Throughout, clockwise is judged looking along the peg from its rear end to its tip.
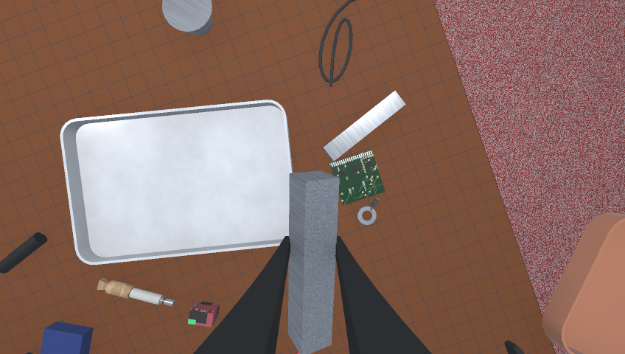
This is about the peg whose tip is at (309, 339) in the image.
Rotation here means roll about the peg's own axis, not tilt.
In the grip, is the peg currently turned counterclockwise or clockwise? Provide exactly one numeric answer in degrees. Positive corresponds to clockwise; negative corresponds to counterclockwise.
-28

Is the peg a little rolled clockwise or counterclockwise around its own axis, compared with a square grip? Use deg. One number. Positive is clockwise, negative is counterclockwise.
-28
